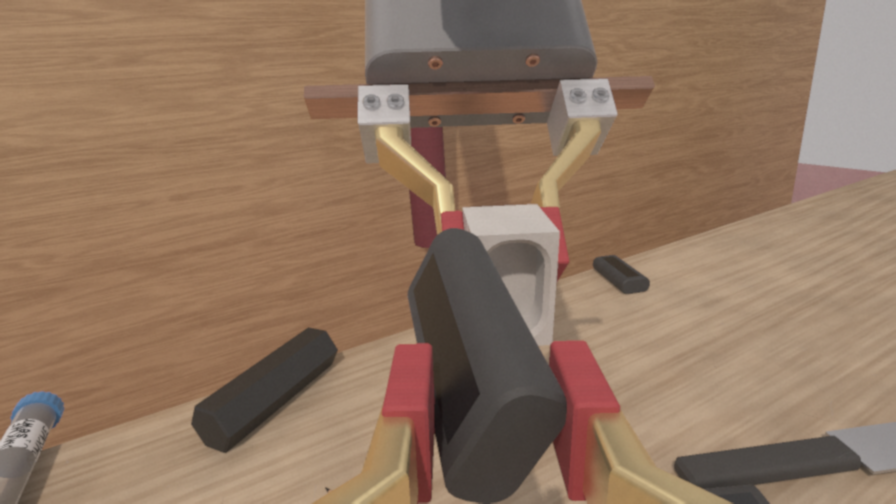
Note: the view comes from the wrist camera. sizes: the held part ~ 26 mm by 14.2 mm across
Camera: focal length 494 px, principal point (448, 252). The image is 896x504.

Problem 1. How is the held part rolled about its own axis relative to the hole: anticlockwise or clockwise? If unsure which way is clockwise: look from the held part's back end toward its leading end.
clockwise

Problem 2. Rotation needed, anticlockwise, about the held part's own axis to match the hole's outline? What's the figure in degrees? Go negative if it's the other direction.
27.3

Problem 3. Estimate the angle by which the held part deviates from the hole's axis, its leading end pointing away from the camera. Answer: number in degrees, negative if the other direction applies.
-6.5

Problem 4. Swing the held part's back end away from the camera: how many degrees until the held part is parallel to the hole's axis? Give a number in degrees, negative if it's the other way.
-6.5

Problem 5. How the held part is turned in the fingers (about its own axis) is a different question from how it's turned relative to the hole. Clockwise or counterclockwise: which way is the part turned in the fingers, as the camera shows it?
clockwise

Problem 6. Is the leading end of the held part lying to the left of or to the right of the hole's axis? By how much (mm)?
left, 16.4 mm

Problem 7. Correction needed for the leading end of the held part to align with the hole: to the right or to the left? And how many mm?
right, 16.4 mm

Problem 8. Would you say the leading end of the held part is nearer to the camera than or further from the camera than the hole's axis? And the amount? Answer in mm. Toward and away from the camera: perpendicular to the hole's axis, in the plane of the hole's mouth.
nearer, 13.4 mm

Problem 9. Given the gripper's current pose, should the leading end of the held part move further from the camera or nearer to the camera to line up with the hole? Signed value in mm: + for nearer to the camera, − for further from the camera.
-13.4

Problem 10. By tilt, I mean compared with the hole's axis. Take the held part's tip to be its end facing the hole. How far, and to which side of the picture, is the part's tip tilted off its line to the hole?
4.2° to the left

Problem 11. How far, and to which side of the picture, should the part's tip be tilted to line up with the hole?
4.2° to the right

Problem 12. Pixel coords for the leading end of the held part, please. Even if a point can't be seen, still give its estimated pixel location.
(444, 270)

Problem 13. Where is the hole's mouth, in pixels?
(514, 293)

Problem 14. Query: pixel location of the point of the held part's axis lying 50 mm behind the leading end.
(492, 406)

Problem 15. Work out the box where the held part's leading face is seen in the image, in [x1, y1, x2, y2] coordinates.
[411, 230, 477, 308]

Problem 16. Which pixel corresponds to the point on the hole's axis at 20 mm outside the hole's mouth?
(530, 331)

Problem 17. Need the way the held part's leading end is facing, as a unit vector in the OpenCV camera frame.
[-0.18, -0.45, 0.87]

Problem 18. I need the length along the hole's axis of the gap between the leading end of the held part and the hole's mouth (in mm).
1.2 mm

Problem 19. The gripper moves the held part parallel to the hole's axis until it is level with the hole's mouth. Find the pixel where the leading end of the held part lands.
(444, 268)

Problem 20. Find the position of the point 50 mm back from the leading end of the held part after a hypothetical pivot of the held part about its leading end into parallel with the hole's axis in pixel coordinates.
(463, 390)
